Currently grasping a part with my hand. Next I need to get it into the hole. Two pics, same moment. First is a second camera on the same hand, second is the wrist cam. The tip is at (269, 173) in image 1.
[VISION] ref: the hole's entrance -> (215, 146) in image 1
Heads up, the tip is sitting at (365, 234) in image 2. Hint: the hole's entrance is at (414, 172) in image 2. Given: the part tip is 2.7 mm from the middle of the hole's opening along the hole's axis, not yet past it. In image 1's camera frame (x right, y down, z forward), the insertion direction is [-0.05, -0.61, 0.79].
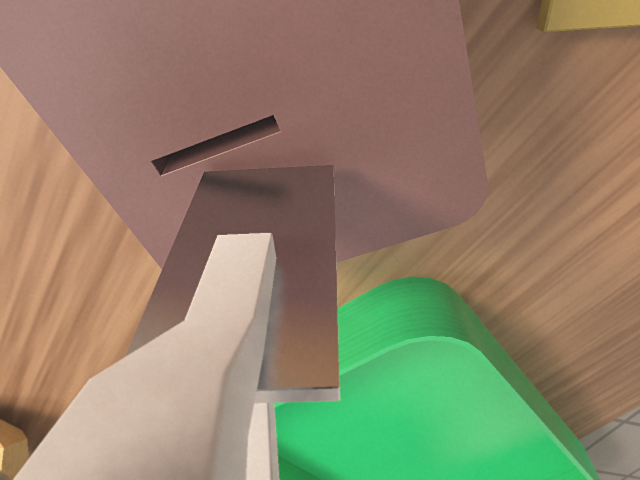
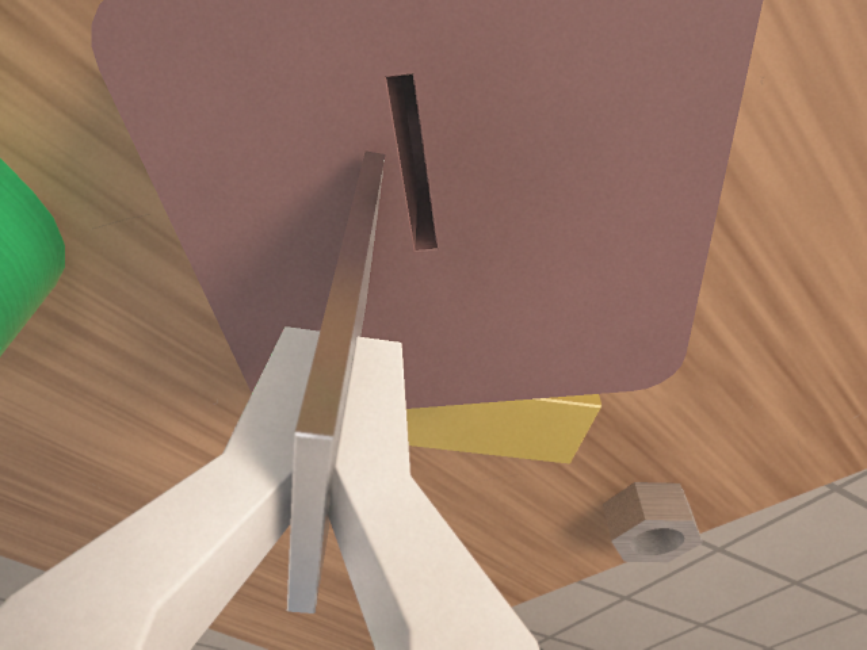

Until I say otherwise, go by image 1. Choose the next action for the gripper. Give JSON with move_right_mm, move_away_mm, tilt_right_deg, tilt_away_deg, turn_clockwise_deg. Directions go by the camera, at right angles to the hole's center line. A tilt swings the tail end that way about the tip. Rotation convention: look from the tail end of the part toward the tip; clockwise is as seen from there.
{"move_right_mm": -13.7, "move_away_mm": -2.0, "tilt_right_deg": 2, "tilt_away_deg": -2, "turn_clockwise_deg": -17}
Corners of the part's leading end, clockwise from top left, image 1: (204, 171), (333, 164), (334, 176), (207, 182)
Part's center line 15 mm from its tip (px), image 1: (262, 209)
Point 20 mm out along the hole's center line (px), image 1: (200, 190)
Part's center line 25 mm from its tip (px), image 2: (348, 321)
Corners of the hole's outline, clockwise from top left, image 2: (386, 77), (412, 74), (436, 249), (415, 251)
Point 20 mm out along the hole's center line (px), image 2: (410, 236)
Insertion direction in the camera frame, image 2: [-0.01, -0.66, 0.75]
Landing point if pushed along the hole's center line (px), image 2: (367, 226)
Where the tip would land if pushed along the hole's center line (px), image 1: (270, 168)
